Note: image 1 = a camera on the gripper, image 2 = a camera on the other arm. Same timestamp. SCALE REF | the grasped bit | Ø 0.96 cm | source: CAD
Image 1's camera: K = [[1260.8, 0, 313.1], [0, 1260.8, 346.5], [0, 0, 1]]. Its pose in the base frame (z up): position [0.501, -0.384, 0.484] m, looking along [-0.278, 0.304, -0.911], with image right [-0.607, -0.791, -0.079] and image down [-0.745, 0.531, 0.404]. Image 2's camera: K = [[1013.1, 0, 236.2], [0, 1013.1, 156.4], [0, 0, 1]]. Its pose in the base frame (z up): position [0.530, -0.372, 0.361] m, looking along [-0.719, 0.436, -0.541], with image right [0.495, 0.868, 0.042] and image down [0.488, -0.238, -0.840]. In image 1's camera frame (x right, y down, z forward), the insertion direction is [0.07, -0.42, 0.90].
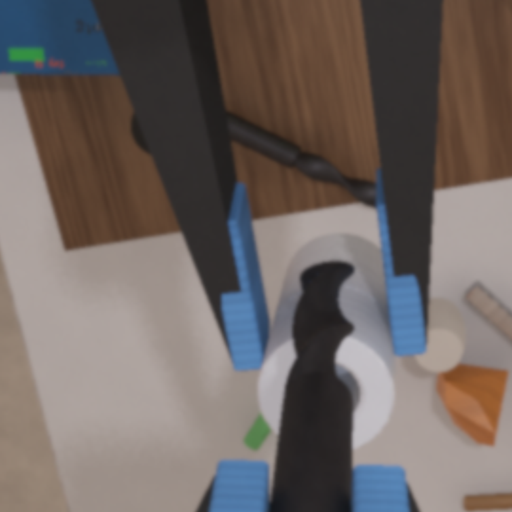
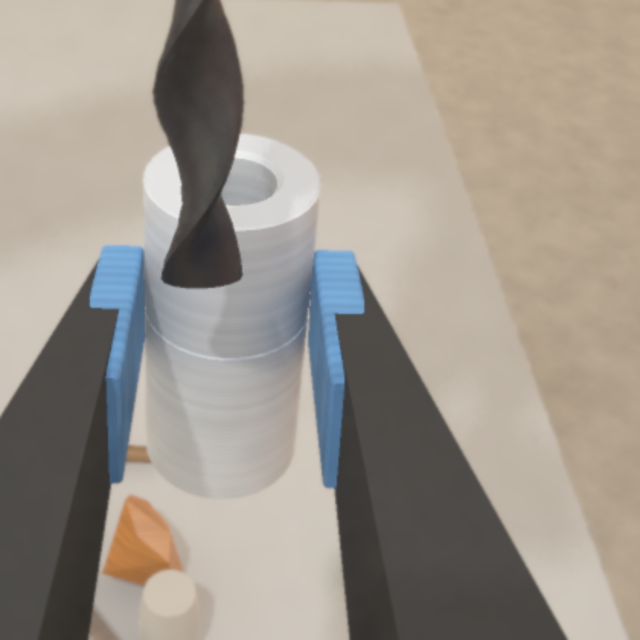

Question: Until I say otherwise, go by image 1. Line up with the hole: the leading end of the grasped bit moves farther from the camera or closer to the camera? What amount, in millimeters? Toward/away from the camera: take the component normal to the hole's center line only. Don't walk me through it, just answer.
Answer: farther, 24 mm

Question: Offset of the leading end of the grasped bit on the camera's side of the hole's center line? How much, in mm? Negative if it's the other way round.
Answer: 24

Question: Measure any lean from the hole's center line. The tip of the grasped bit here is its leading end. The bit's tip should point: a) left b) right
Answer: b

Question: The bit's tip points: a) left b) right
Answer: a

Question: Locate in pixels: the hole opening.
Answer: (325, 396)

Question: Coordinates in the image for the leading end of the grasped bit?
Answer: (327, 273)

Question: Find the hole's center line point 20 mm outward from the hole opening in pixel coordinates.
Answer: (317, 451)

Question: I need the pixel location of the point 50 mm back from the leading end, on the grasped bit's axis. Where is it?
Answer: (317, 412)

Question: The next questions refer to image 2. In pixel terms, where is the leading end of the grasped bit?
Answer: (202, 277)

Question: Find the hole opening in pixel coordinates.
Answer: (232, 176)

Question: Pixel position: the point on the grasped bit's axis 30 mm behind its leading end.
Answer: (197, 44)

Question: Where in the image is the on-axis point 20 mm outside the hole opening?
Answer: (238, 44)

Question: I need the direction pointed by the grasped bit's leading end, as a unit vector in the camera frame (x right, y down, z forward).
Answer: [0.00, 0.85, 0.52]

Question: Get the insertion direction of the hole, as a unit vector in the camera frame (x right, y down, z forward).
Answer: [-0.04, 0.85, 0.52]

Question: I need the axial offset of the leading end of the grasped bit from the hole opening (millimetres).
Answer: 1 mm

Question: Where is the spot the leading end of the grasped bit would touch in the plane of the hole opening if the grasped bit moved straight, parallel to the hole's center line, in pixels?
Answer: (201, 283)

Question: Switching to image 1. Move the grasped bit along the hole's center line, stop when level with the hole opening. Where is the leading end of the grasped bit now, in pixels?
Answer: (327, 271)
